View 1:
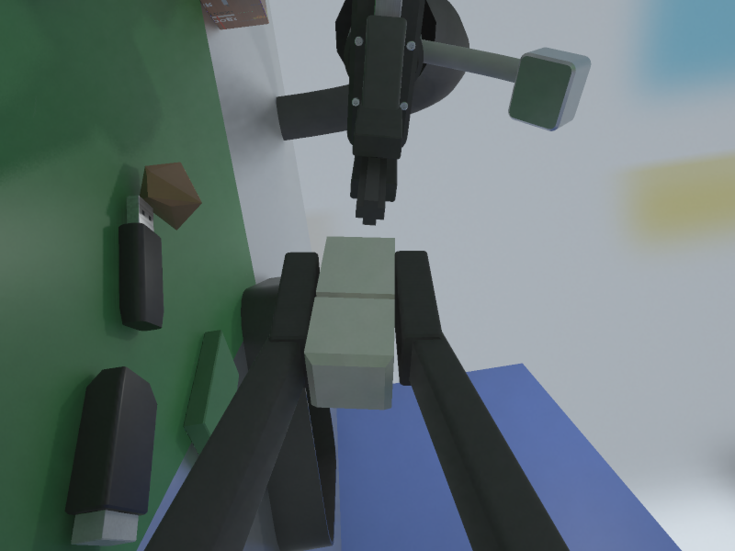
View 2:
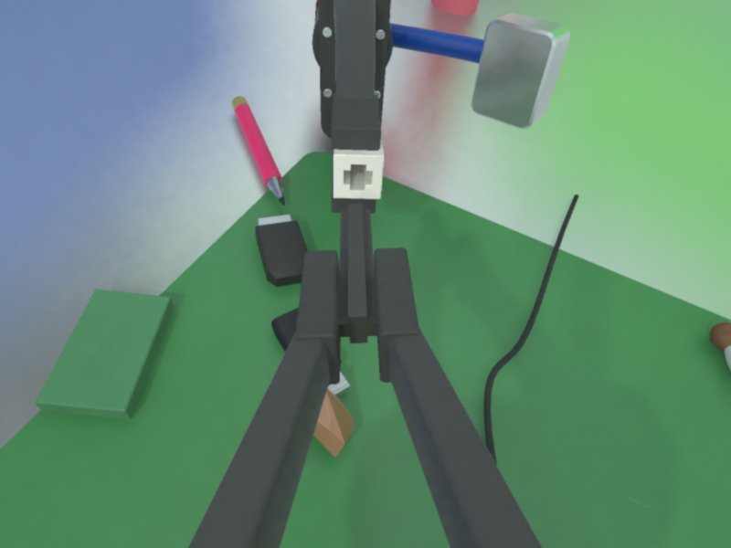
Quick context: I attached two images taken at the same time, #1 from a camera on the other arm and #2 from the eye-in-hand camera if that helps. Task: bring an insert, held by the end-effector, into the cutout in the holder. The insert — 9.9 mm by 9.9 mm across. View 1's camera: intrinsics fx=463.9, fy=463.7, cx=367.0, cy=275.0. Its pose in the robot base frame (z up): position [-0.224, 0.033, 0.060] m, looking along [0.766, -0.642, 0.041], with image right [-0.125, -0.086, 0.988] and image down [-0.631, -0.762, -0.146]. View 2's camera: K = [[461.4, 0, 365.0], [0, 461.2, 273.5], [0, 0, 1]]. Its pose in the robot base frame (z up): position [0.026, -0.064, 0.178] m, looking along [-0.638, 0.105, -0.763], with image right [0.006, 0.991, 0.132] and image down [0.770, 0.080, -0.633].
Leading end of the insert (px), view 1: (370, 213)
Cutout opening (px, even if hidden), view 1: (361, 262)
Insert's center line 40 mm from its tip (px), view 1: (374, 159)
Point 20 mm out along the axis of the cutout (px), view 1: (364, 224)
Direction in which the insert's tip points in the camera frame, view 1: [-0.05, 0.65, -0.76]
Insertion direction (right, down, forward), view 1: [-0.05, 0.65, -0.76]
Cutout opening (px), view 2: (358, 178)
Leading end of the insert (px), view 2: (355, 215)
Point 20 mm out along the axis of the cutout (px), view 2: (358, 205)
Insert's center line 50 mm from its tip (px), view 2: (358, 323)
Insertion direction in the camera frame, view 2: [-0.03, -0.65, 0.76]
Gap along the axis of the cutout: 28.7 mm
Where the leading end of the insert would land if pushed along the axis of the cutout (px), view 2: (354, 174)
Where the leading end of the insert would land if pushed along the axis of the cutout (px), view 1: (365, 266)

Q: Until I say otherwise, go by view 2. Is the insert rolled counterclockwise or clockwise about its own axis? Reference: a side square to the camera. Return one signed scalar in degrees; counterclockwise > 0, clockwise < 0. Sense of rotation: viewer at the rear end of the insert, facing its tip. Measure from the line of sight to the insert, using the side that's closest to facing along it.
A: 1

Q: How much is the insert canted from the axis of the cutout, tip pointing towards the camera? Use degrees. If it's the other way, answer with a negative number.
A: 0

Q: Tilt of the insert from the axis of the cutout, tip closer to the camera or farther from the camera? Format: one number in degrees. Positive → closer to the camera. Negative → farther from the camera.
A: 0

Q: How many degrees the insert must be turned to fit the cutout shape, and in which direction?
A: 4° clockwise

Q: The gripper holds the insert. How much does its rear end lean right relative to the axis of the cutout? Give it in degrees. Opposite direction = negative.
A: 0

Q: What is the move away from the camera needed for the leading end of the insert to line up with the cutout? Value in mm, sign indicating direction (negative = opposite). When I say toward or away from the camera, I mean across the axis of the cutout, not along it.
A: 1.4

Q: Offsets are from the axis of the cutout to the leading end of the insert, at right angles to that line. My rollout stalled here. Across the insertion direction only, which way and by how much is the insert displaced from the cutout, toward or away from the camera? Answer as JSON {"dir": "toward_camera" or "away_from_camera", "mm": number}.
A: {"dir": "toward_camera", "mm": 1.4}
